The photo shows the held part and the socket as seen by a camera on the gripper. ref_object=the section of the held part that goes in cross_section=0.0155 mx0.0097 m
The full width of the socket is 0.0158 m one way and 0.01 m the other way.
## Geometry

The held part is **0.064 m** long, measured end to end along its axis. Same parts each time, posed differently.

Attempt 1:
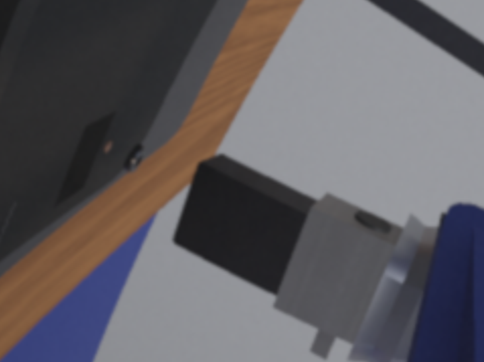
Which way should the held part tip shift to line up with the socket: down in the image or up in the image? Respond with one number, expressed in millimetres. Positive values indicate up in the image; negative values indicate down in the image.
-5.6

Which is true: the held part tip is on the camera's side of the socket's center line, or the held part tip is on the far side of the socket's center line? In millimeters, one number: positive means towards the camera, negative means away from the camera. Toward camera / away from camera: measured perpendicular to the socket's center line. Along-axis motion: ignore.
-10.9

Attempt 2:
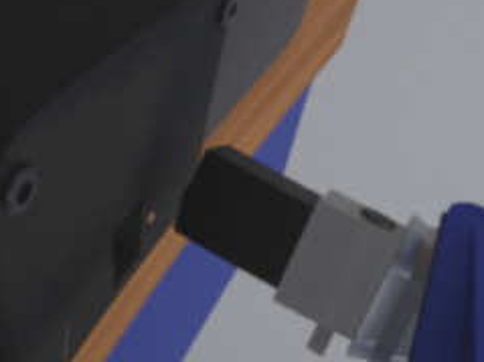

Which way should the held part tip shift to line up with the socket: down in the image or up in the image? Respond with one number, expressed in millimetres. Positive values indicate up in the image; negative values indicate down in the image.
-14.8

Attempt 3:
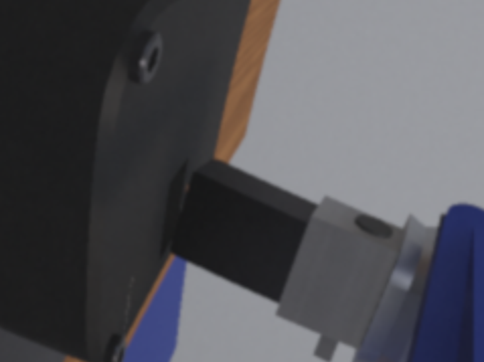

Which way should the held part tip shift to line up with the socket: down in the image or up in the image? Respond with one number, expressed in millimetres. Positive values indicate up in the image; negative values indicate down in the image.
-1.8

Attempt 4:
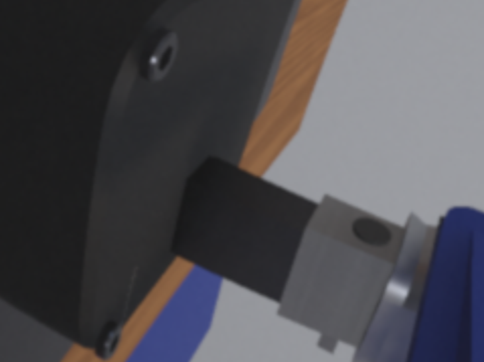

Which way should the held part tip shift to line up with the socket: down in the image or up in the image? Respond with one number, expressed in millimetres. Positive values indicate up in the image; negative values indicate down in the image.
0.0

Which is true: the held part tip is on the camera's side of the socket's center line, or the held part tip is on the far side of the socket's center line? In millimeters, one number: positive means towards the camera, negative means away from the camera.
0.0

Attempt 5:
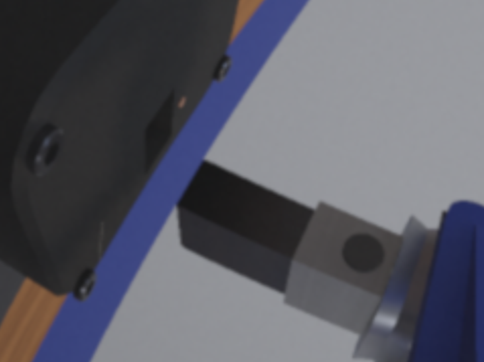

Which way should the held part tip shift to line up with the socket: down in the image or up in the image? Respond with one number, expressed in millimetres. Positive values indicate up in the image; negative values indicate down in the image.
+8.2

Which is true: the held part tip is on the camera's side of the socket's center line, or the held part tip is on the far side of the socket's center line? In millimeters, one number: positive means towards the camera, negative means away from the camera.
+3.4
